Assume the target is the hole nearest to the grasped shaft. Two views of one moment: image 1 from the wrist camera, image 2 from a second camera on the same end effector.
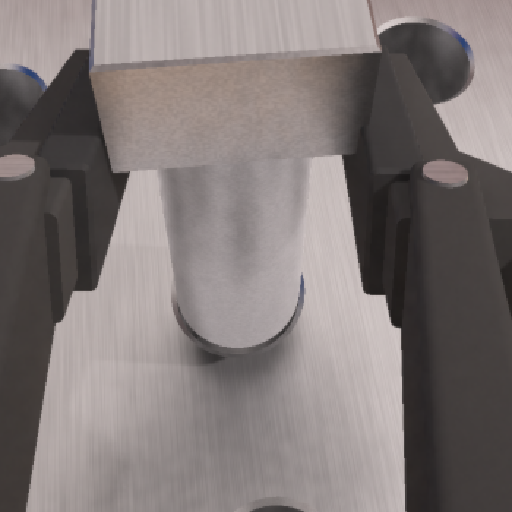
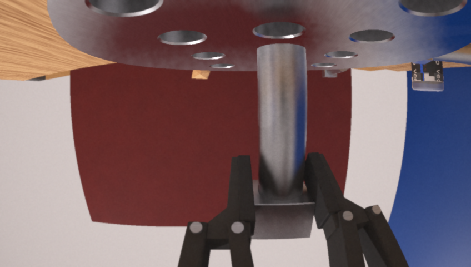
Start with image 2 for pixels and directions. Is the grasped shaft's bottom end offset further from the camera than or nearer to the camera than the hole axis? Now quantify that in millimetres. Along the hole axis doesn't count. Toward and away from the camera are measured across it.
3.8 mm nearer
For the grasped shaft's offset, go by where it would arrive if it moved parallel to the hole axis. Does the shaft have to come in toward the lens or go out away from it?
out
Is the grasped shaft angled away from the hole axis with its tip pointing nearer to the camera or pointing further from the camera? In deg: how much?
0°
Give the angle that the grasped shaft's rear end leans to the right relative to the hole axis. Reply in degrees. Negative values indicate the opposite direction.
0
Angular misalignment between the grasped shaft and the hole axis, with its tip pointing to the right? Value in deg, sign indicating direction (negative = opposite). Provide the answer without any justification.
0
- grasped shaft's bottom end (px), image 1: (238,285)
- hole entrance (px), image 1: (237,289)
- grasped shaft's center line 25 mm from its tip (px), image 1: (236,225)
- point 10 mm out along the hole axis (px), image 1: (236,268)
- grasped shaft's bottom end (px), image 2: (281,49)
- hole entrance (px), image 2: (279,31)
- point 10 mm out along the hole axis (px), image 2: (280,50)
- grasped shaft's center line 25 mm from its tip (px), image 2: (282,101)
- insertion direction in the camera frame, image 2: [-0.02, -0.99, -0.14]
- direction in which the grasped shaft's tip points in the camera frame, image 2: [-0.02, -0.99, -0.14]
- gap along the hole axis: 10.8 mm
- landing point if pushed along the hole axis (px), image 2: (280,28)
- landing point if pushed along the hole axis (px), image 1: (239,307)
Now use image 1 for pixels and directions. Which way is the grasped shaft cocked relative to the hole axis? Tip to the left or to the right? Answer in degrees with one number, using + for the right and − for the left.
0
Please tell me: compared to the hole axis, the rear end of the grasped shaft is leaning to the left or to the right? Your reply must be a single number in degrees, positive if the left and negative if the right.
0
